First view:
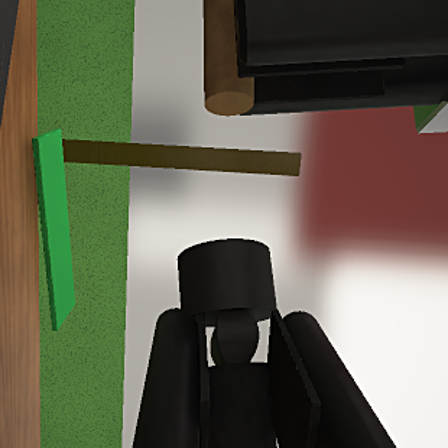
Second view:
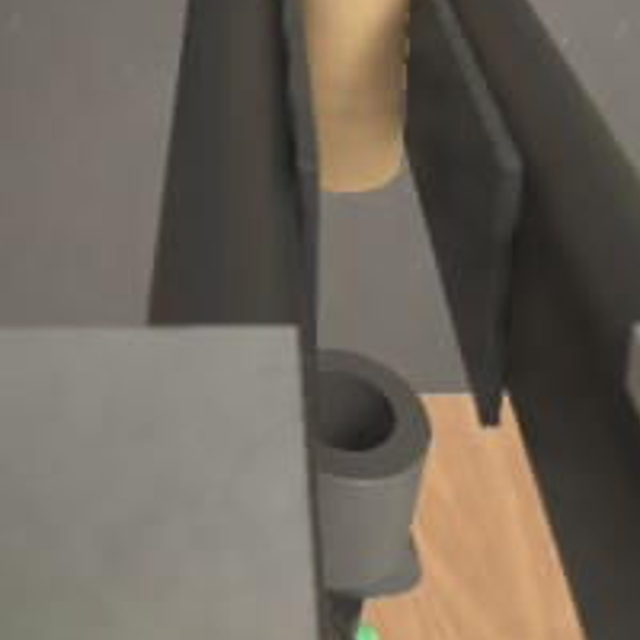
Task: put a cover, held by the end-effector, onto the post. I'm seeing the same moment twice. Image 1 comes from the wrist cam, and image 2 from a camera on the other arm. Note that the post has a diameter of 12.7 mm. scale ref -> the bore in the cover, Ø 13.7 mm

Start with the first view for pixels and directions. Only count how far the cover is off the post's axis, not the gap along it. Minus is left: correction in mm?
2 mm
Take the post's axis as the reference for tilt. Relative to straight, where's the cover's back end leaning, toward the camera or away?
It's leaning toward the camera.
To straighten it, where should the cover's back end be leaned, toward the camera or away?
It should be leaned away from the camera.
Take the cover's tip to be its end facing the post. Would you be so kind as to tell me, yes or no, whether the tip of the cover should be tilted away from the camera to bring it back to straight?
No
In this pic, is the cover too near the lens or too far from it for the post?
Too far
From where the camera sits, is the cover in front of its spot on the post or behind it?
behind
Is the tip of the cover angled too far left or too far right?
Too far left
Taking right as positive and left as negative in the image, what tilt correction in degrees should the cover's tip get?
5°
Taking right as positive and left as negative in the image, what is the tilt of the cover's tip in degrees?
-5°
